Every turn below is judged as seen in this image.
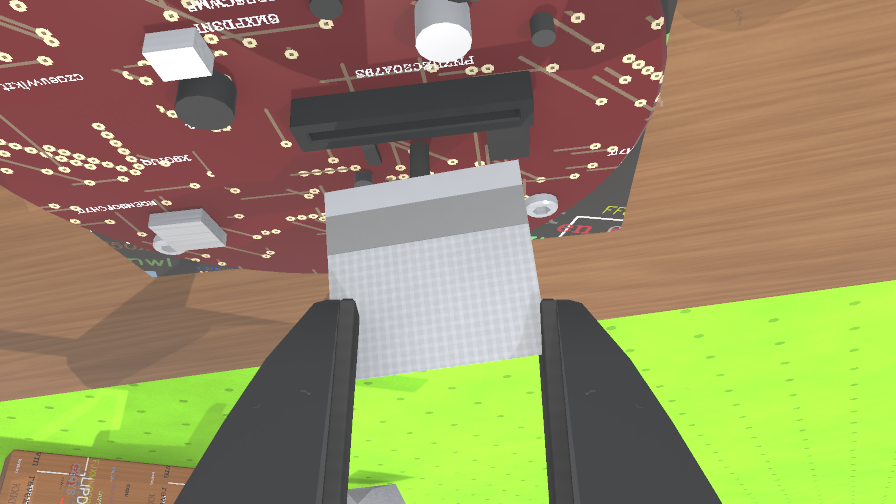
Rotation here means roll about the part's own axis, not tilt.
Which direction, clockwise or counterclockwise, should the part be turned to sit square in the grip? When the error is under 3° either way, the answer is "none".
Clockwise
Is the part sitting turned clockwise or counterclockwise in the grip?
Counterclockwise
